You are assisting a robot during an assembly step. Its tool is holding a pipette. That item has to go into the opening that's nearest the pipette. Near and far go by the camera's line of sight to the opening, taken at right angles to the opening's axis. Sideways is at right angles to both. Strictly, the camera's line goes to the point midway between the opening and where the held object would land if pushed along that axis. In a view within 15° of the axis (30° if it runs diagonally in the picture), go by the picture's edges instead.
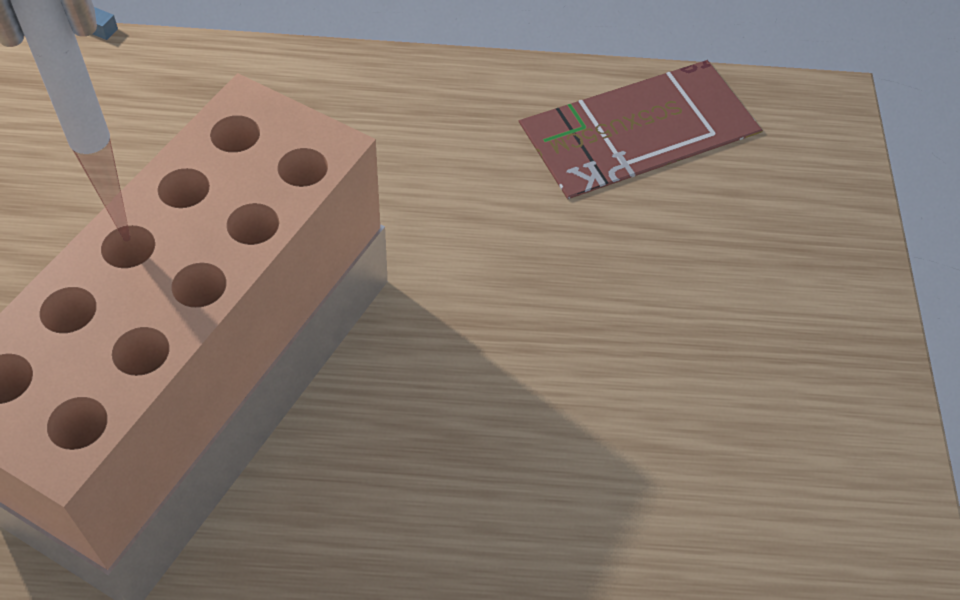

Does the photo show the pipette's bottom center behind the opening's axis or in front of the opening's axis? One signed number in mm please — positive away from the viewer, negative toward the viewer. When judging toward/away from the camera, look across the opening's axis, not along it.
2
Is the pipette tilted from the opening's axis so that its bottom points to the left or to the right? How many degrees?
0°
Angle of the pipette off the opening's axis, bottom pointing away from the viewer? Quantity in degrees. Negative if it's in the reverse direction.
0
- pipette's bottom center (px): (127, 238)
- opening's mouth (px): (128, 246)
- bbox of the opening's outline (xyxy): [100, 225, 155, 268]
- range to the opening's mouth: 36.7 cm
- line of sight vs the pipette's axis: 39°
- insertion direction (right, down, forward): [-0.04, 0.55, 0.84]
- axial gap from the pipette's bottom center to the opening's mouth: 1 mm
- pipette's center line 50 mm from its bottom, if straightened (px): (86, 132)
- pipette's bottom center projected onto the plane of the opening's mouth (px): (127, 240)
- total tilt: 0°
